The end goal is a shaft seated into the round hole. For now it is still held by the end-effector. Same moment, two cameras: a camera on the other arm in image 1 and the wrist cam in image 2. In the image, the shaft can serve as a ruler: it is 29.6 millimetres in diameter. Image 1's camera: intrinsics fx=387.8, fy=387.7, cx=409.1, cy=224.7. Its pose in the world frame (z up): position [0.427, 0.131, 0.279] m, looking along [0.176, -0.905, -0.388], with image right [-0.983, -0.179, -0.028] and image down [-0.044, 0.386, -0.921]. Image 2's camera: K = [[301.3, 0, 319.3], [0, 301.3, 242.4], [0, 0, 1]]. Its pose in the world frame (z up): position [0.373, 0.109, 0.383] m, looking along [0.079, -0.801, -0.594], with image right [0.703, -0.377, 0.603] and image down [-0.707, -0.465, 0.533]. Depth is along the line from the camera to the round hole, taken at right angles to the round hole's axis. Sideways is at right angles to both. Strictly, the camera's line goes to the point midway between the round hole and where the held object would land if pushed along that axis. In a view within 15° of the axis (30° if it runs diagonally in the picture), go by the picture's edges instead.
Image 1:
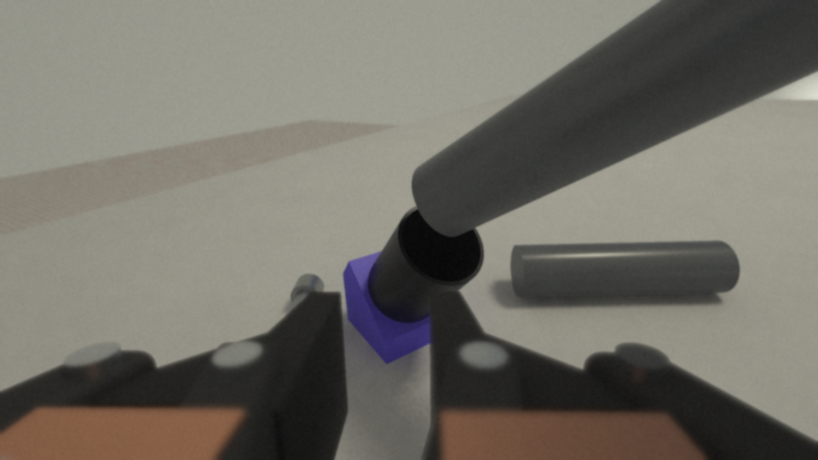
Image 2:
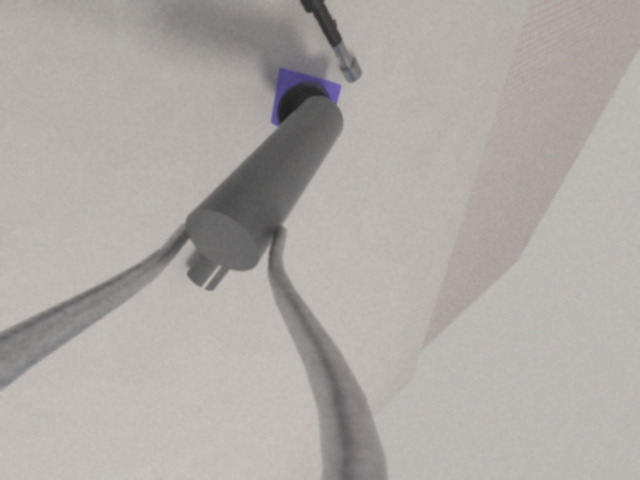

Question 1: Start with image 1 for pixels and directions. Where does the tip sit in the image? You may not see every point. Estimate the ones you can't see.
[441, 198]
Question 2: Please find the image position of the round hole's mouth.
[442, 242]
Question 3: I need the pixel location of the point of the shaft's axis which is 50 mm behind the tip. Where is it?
[566, 128]
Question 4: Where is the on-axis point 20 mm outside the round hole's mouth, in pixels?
[465, 215]
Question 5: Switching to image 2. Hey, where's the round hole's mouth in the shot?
[304, 115]
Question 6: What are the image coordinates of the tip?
[320, 121]
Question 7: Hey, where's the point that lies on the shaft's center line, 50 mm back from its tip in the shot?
[289, 159]
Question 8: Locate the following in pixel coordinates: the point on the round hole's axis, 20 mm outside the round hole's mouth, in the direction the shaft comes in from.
[301, 120]
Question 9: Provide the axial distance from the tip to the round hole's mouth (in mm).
15 mm
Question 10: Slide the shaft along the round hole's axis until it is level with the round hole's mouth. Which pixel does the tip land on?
[321, 117]
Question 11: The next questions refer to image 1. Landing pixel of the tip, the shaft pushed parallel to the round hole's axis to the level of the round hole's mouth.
[426, 219]
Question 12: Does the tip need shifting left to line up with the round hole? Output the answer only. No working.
no
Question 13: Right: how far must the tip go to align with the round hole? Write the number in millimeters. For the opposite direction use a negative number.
10
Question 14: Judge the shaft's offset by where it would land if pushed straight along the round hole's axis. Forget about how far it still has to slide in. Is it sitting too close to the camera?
No
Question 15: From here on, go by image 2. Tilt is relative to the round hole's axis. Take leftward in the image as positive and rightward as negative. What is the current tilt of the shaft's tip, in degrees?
-17°
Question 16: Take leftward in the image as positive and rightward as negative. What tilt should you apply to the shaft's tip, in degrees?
17°
